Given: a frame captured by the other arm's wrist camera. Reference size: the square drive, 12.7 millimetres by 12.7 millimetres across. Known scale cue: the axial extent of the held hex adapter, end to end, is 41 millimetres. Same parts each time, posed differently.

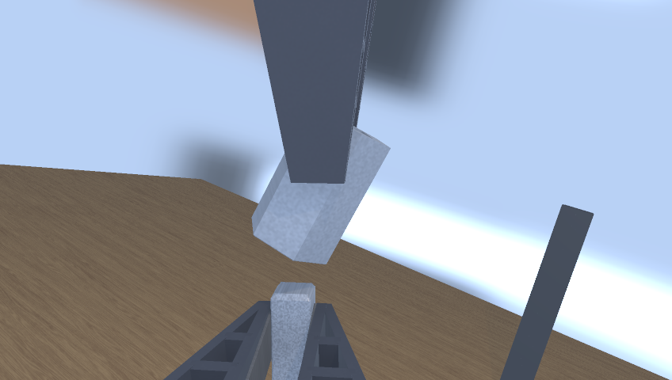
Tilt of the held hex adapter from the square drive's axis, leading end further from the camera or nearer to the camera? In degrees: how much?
Further, 5°
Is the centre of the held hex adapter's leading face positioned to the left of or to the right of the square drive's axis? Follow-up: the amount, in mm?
Left, 1.8 mm
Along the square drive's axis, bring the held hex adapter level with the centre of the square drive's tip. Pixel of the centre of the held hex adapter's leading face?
[288, 288]

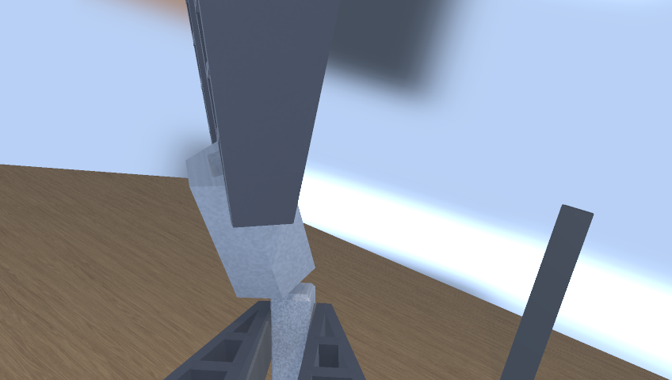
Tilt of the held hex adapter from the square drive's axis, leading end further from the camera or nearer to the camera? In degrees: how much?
Further, 25°
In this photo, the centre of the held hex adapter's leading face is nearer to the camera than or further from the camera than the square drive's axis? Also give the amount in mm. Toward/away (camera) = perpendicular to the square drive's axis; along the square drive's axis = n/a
Nearer, 1.6 mm
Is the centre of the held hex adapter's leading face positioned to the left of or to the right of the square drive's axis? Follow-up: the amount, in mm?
Left, 6.8 mm
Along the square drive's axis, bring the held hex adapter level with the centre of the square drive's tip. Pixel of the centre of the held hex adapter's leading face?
[272, 290]

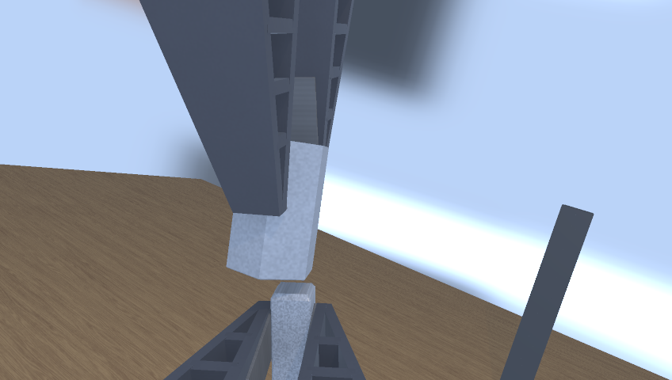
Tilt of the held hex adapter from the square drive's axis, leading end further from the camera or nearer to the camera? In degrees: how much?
Nearer, 5°
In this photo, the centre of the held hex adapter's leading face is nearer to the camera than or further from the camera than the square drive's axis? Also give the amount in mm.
Further, 1.3 mm
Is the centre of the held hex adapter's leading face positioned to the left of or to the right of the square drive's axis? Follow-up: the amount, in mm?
Left, 7.3 mm
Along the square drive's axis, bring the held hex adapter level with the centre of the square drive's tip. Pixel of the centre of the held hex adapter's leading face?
[271, 287]

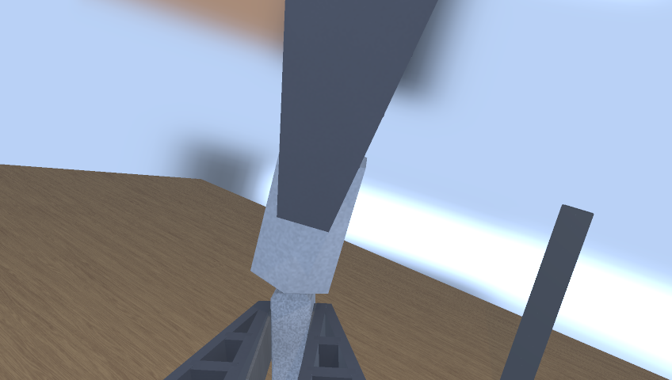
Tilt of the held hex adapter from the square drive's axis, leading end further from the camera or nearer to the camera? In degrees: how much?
Further, 9°
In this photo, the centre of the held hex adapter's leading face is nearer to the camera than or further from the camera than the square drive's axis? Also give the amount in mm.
Further, 0.1 mm
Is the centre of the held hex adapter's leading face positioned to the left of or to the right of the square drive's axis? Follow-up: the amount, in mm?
Left, 0.1 mm
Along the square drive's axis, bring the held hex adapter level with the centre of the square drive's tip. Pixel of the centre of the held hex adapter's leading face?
[293, 287]

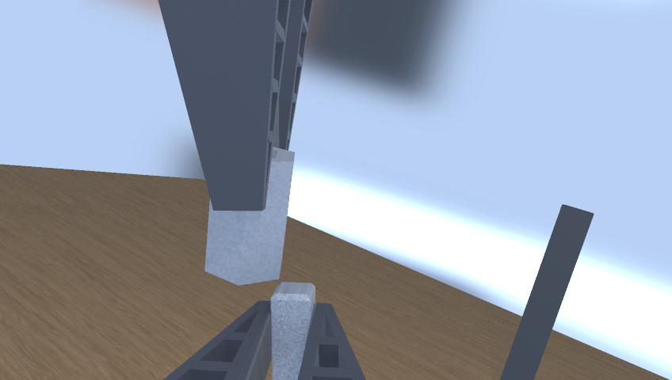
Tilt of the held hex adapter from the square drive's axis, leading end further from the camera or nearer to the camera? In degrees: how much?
Further, 8°
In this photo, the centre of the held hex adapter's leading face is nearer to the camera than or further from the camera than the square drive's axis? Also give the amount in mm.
Further, 15.7 mm
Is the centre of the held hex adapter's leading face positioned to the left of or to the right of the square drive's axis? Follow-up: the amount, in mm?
Left, 16.0 mm
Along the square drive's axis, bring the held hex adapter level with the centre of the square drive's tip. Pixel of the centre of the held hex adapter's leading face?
[245, 273]

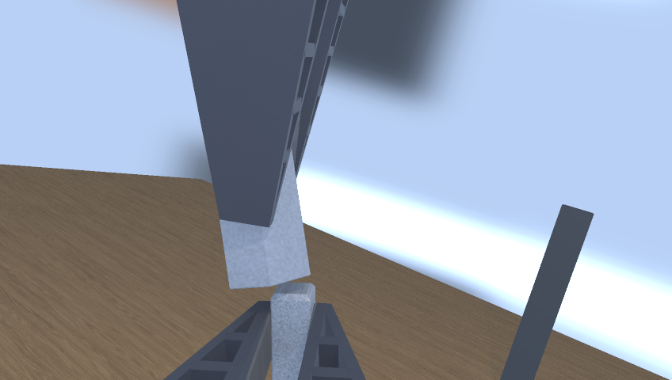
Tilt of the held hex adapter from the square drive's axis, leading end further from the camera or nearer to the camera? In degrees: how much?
Nearer, 10°
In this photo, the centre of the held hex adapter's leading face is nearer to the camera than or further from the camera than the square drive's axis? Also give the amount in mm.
Further, 1.3 mm
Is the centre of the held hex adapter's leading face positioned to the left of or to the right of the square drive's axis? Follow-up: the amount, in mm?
Left, 7.3 mm
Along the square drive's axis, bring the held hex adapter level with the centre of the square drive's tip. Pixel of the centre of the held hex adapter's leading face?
[270, 287]

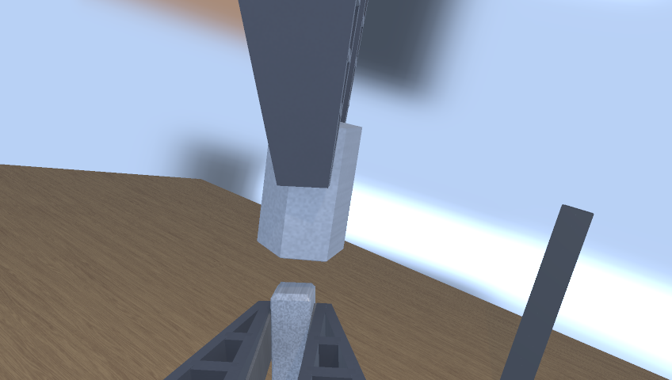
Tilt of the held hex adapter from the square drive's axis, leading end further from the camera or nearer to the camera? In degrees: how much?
Further, 4°
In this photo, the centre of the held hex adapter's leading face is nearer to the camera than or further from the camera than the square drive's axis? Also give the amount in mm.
Further, 5.0 mm
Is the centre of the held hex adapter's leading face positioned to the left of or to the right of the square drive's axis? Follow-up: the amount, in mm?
Right, 2.3 mm
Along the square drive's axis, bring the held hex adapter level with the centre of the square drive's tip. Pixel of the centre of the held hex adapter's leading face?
[300, 282]

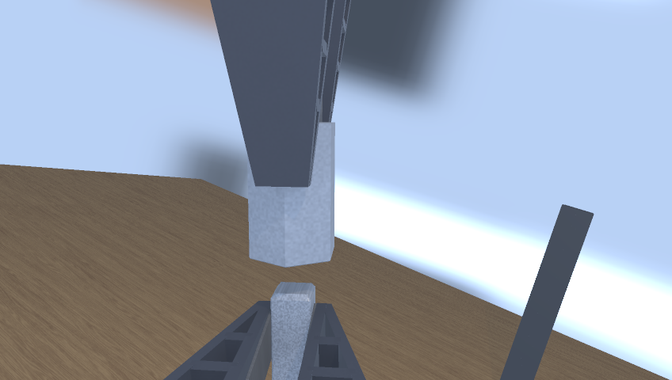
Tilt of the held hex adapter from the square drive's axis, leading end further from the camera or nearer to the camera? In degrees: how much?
0°
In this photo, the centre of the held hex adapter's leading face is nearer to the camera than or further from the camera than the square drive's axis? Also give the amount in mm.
0.0 mm
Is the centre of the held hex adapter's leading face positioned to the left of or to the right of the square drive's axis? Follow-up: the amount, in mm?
0.0 mm
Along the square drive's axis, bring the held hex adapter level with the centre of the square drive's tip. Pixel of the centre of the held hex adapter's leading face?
[293, 287]
